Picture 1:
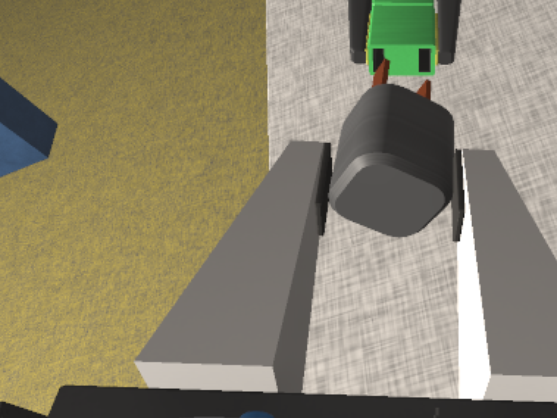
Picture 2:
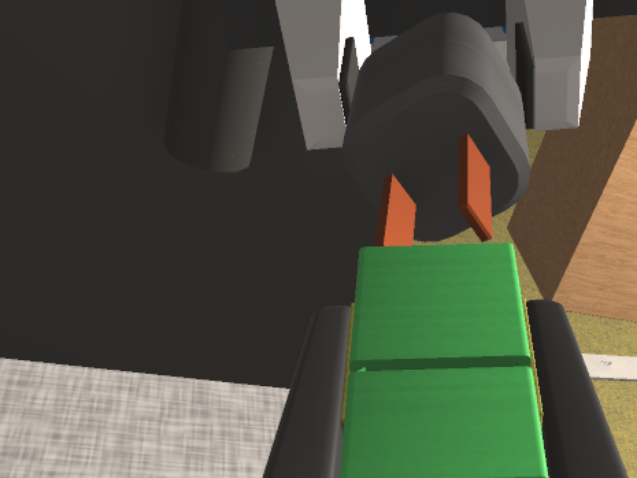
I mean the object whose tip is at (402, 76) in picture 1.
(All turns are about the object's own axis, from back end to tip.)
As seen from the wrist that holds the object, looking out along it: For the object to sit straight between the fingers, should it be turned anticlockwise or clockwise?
Anticlockwise
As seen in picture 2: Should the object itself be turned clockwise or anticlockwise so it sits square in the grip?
Clockwise
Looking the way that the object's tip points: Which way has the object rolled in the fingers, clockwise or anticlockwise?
Clockwise
